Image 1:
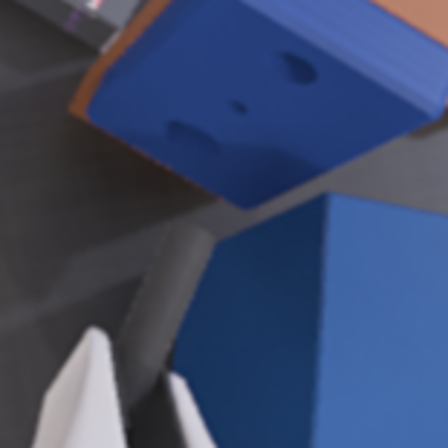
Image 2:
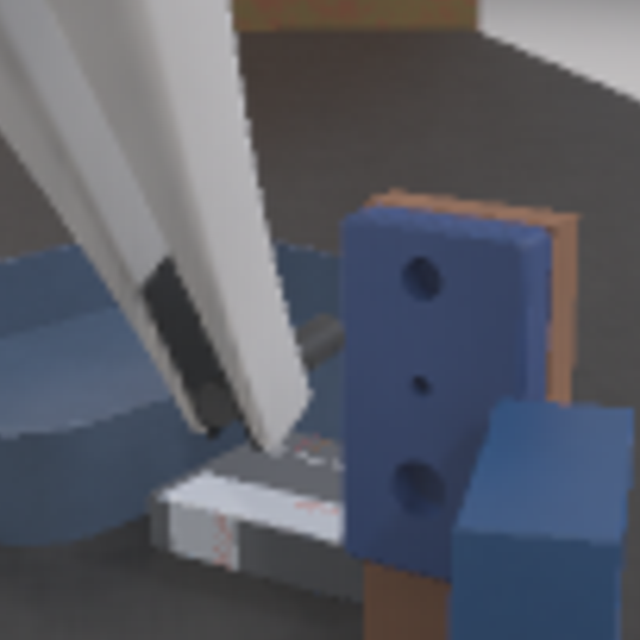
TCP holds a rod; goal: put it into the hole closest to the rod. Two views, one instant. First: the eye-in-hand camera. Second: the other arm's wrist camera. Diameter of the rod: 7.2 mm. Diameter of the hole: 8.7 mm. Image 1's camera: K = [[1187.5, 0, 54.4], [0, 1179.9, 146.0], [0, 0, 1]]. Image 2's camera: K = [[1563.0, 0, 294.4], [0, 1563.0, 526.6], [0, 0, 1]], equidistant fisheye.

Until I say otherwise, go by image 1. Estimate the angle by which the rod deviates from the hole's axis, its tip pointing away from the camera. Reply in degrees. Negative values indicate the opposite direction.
-4

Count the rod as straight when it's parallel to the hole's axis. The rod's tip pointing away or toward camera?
toward

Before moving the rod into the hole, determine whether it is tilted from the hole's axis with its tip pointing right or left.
Left

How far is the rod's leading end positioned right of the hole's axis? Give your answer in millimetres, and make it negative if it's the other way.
-3
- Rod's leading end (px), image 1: (192, 231)
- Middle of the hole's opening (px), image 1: (290, 67)
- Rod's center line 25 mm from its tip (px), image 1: (124, 386)
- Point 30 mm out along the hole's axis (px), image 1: (212, 233)
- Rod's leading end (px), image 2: (327, 334)
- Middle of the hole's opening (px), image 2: (421, 280)
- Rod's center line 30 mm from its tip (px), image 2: (234, 394)
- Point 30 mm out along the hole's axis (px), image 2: (337, 317)
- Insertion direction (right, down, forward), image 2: [0.55, -0.34, 0.76]
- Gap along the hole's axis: 30 mm
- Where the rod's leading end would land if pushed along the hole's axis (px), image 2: (412, 296)
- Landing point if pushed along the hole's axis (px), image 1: (270, 68)
